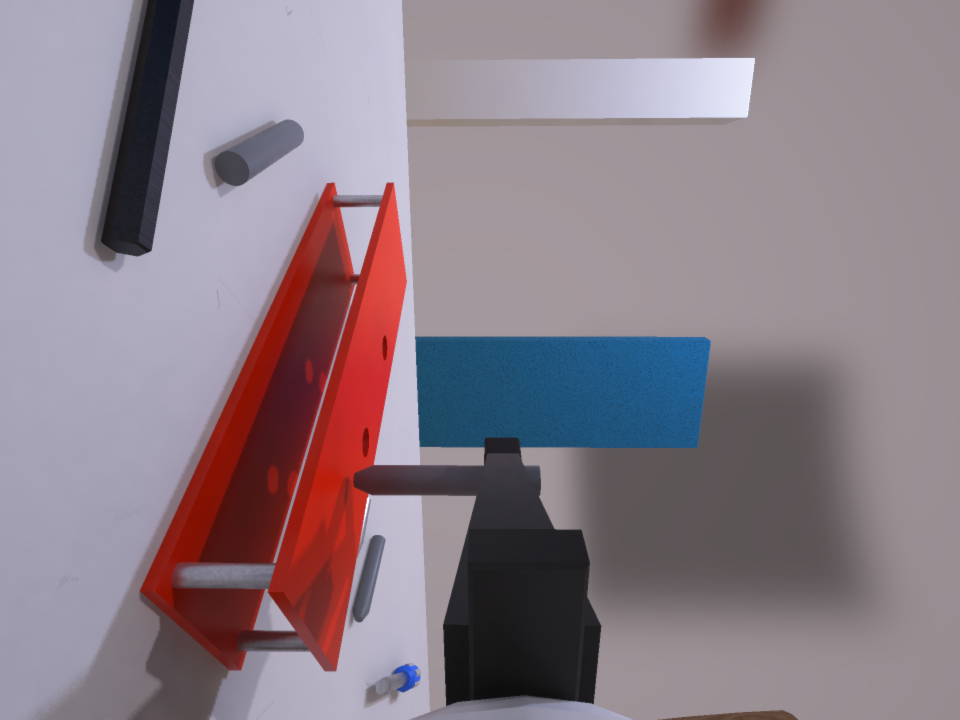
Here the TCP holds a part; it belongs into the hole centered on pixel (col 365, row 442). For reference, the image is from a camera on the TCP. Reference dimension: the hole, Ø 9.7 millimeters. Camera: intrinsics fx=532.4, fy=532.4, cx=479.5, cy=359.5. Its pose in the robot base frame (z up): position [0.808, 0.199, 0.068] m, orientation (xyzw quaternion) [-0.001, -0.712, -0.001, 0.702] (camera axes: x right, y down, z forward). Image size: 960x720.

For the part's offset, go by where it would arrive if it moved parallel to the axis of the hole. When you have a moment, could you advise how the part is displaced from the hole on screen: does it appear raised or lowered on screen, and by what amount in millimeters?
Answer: Lowered, 11.1 mm
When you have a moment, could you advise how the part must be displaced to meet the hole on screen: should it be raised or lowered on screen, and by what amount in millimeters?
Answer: Raised, 11.1 mm
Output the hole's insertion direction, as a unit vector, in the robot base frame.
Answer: [0.00, 0.00, -1.00]
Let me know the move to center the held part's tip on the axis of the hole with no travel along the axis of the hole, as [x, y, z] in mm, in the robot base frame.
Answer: [-22.3, -7.1, 0.0]
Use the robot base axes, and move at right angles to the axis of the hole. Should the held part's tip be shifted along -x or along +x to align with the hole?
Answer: -x
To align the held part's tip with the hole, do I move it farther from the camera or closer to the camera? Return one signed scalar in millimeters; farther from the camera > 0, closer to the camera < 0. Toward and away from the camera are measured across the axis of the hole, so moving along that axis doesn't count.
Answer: 20.6
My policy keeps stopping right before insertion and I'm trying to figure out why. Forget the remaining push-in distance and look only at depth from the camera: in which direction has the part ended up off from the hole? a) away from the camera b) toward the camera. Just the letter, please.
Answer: b
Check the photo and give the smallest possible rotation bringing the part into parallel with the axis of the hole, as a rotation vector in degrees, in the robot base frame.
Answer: [0, 0, 0]
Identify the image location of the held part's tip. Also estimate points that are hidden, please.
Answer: (355, 479)
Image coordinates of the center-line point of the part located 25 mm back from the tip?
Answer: (443, 480)
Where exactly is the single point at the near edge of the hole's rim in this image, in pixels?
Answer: (362, 442)
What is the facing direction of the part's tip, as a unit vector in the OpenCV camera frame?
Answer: [-1.00, 0.00, 0.01]
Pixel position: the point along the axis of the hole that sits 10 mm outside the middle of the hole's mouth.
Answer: (396, 442)
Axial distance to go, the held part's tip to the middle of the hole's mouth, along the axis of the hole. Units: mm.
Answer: 2.1 mm
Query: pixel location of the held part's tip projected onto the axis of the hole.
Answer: (372, 442)
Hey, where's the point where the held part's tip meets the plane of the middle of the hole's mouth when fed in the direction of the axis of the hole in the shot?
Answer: (347, 479)
